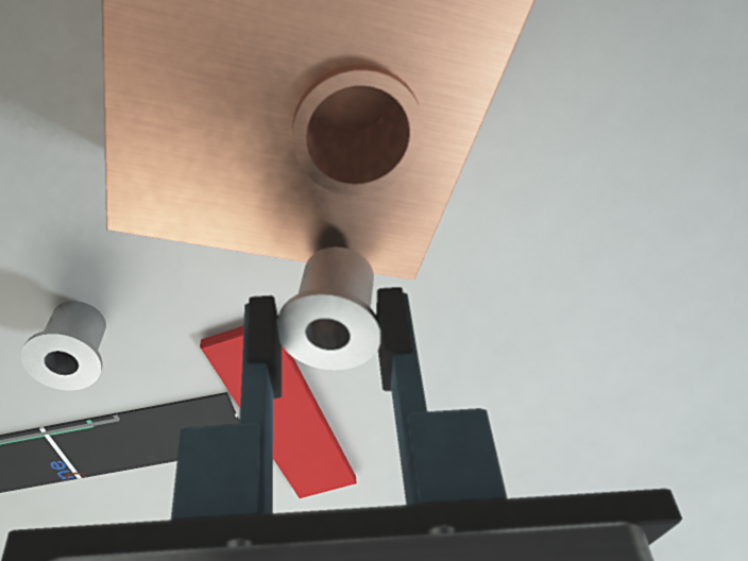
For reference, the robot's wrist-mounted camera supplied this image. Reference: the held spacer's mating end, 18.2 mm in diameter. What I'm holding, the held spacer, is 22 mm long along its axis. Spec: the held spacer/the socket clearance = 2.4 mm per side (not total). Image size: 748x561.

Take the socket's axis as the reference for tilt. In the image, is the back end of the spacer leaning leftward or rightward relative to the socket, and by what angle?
Leftward, 10°
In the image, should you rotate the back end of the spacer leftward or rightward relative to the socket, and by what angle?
Rightward, 10°
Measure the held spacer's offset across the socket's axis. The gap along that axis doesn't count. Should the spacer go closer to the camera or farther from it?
Closer
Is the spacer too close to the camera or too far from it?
Too far
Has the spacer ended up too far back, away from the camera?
Yes
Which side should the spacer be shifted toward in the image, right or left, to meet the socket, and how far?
Right, 8.4 mm
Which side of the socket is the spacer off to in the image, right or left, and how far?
Left, 8.4 mm
